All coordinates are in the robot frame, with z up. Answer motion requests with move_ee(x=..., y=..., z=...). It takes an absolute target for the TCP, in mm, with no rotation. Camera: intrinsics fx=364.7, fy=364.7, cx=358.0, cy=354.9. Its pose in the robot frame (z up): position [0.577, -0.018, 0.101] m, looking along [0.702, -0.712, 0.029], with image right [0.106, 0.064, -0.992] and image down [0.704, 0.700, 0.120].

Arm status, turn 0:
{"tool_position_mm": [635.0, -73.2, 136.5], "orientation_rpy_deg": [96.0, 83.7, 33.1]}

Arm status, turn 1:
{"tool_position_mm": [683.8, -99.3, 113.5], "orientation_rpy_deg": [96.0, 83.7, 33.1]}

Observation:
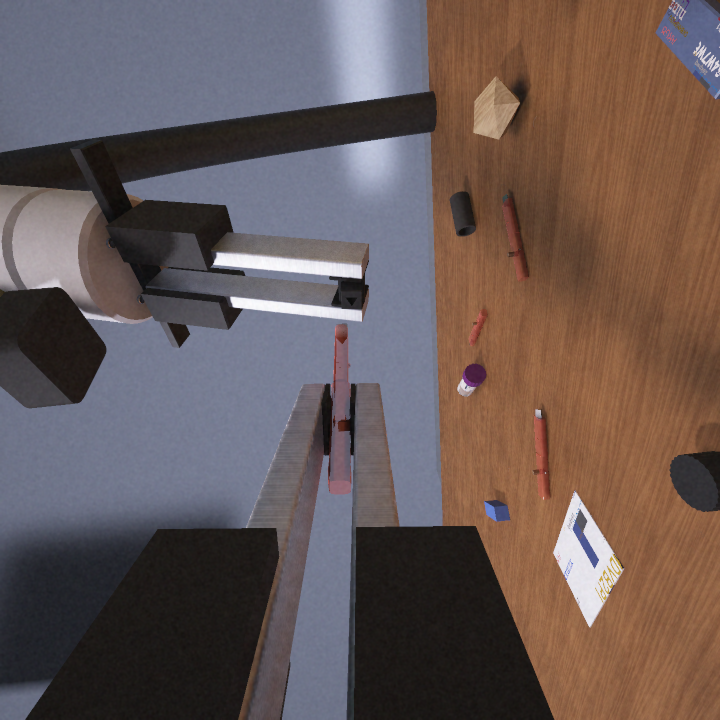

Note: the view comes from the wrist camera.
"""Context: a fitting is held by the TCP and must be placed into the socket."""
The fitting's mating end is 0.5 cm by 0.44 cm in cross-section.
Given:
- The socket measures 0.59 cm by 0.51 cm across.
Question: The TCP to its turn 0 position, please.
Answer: move_ee(x=635.0, y=-73.2, z=136.5)
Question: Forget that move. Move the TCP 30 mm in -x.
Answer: move_ee(x=653.8, y=-99.3, z=113.5)
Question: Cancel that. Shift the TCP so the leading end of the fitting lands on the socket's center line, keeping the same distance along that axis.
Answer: move_ee(x=680.5, y=-99.0, z=108.9)
